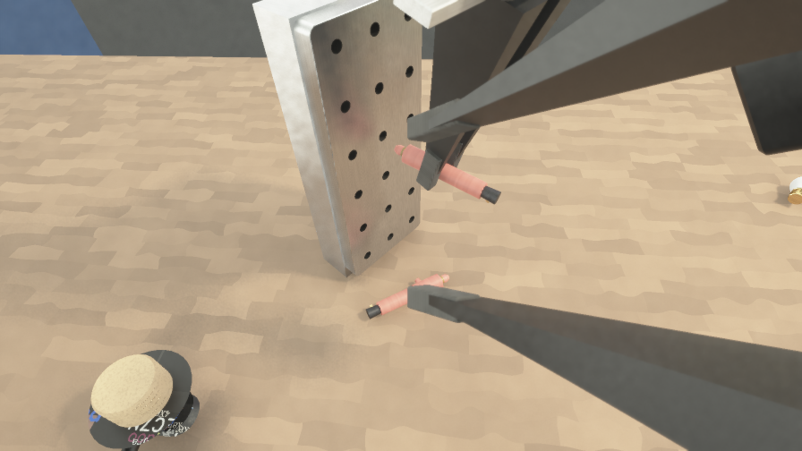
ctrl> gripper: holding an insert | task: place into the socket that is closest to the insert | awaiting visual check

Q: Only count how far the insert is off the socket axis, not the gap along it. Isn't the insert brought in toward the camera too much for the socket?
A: No

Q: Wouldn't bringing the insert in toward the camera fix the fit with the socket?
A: Yes

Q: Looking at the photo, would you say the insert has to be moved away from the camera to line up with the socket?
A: No

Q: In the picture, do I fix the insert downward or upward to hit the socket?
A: Fix it upward in the picture.

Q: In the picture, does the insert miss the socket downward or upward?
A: It misses downward in the picture.

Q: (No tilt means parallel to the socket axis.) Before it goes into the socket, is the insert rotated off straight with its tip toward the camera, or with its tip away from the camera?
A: It's rotated with its tip toward the camera.
